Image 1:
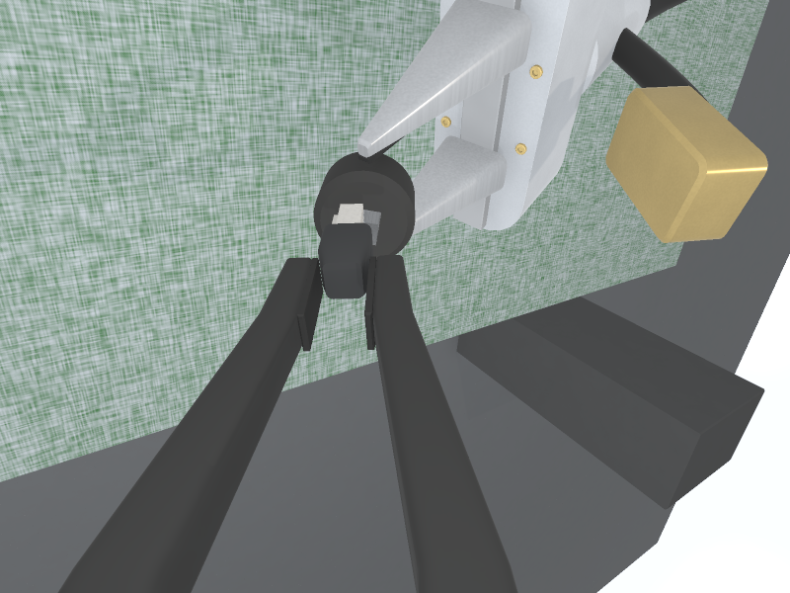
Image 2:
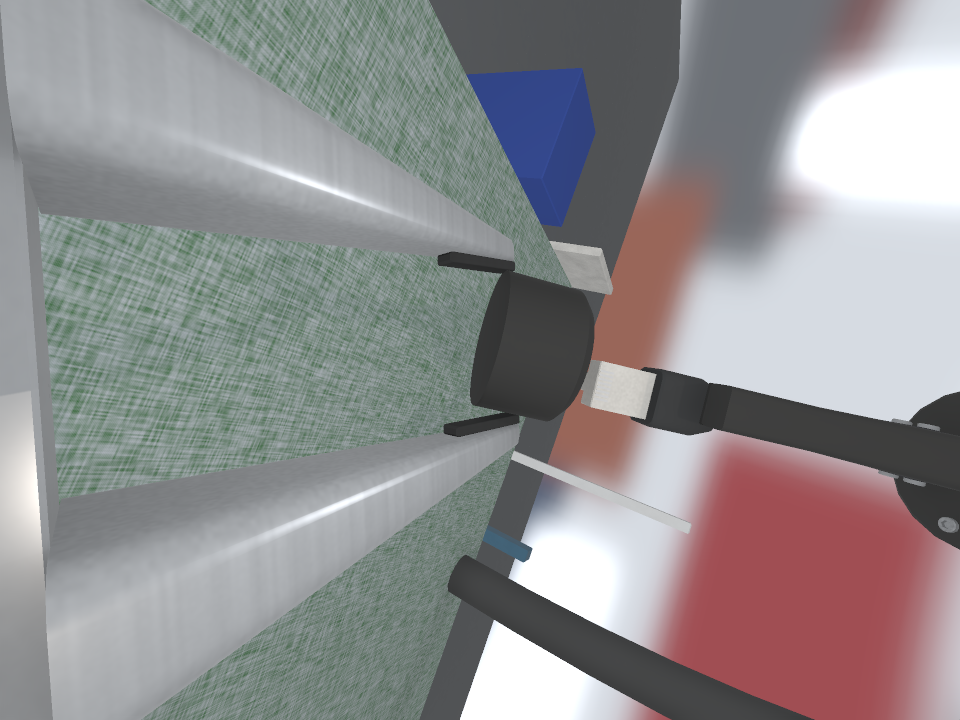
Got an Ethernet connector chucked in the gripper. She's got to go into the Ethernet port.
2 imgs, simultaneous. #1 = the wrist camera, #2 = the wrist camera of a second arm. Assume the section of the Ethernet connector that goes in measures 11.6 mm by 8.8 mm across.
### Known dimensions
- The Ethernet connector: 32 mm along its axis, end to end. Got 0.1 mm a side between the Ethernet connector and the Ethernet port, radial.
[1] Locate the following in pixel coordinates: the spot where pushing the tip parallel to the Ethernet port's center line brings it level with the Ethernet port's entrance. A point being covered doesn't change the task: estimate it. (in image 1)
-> (355, 209)
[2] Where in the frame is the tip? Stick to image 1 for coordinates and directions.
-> (353, 221)
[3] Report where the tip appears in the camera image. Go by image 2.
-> (590, 382)
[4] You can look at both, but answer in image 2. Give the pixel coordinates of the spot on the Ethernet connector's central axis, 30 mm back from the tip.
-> (697, 407)
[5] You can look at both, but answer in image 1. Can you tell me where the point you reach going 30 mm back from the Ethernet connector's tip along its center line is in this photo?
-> (344, 276)
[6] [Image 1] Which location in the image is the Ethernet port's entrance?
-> (367, 227)
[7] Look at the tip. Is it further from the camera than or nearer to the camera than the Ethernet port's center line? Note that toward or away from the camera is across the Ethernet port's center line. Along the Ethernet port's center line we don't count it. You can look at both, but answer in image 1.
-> Nearer
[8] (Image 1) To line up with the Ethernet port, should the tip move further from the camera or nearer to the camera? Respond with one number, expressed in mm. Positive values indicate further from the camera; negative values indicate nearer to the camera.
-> +5
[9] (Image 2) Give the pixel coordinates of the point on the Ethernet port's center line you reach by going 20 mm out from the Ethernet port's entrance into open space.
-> (645, 370)
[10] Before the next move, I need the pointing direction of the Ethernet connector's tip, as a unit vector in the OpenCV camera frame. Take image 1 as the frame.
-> [0.01, -0.57, 0.82]
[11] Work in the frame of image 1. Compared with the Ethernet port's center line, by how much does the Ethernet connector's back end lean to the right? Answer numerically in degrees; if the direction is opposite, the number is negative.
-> +1
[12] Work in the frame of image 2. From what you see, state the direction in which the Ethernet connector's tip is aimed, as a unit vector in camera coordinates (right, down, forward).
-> [-0.97, -0.22, -0.13]
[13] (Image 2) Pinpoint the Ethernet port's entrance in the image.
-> (570, 351)
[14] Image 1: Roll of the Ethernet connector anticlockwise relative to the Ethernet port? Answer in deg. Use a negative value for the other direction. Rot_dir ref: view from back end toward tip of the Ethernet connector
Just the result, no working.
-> +12
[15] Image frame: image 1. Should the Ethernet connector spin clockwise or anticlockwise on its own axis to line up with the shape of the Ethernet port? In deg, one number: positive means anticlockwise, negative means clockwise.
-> -12
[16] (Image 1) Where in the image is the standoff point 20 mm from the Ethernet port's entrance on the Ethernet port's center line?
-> (362, 259)
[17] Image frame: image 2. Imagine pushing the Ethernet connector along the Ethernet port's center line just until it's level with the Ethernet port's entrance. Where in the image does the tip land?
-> (560, 375)
